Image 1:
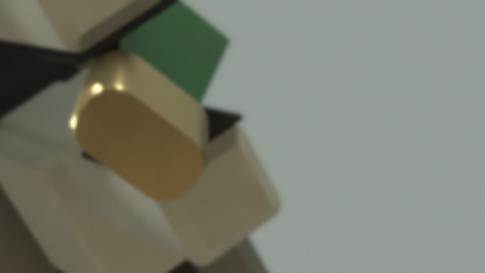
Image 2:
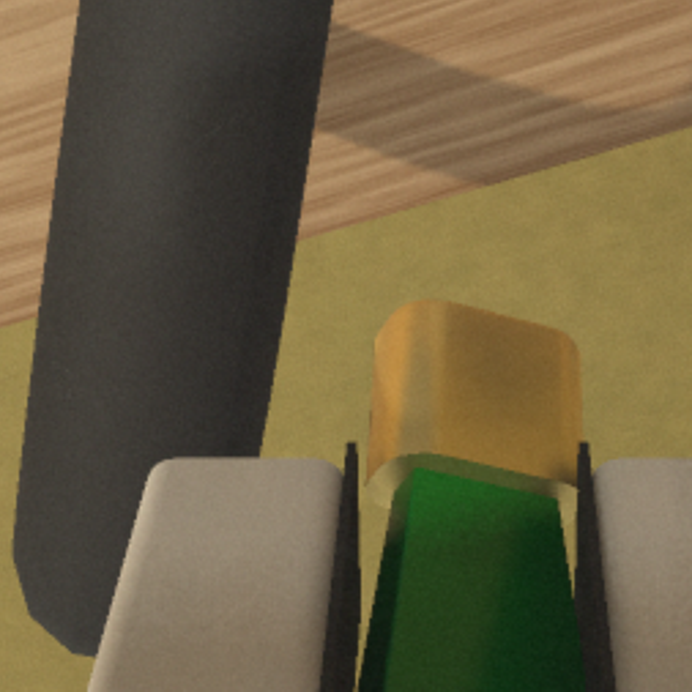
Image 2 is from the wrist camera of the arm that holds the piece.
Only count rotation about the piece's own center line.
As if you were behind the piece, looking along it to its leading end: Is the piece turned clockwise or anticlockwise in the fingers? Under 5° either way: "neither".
Clockwise
